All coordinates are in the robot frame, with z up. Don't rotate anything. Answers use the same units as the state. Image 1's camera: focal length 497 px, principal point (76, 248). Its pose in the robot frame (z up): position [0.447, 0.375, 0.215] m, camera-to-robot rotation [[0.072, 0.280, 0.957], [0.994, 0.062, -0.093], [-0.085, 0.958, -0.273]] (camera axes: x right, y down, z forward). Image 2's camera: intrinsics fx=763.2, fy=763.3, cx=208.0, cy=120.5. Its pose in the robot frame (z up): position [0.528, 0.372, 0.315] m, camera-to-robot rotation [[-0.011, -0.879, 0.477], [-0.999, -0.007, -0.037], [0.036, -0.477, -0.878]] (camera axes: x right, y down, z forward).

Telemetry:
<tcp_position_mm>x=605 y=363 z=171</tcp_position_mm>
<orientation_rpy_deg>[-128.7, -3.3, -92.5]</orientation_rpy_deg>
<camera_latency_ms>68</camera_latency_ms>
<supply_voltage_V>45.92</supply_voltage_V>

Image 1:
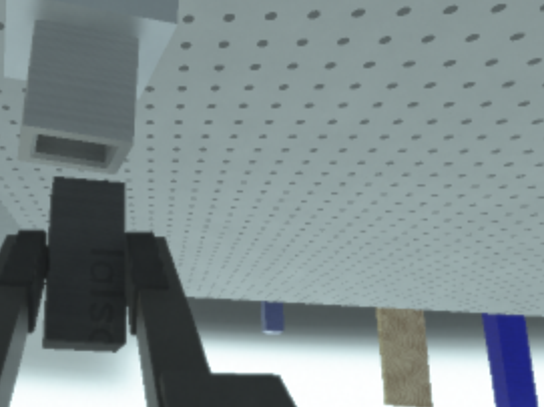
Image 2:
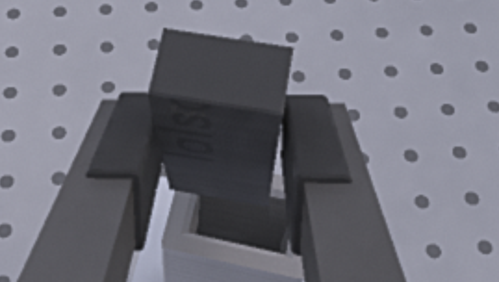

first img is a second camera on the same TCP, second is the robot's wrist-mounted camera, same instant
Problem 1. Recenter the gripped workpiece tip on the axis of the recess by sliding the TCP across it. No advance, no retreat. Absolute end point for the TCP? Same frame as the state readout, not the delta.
x=598 y=358 z=171
